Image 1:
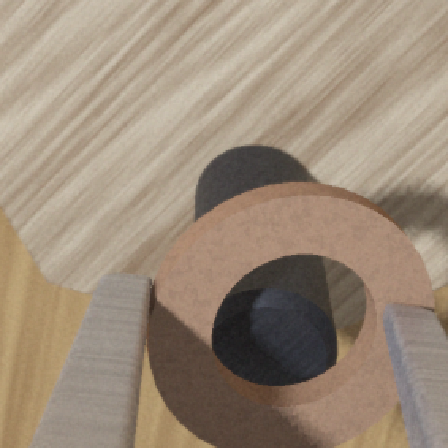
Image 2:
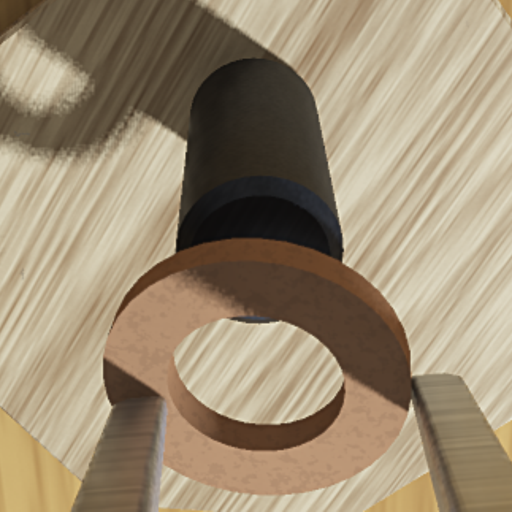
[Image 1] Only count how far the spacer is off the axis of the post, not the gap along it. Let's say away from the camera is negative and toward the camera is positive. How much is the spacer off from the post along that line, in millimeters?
+12 mm
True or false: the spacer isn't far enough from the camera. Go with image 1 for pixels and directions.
True
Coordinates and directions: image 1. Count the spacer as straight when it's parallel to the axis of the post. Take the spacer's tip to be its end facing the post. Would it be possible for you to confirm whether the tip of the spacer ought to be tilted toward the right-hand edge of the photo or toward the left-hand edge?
It ought to be tilted toward the right-hand edge.
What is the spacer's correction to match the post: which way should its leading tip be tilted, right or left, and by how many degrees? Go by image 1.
Right, 9 degrees
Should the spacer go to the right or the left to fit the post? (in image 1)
It should go to the left.
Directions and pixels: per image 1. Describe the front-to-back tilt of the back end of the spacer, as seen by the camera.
Leaning toward the camera
